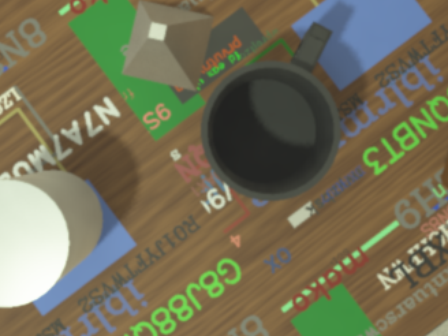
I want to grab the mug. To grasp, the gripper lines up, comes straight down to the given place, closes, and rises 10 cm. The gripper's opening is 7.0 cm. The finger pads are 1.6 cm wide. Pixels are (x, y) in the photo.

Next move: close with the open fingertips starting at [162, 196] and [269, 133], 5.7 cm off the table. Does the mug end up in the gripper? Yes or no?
Yes
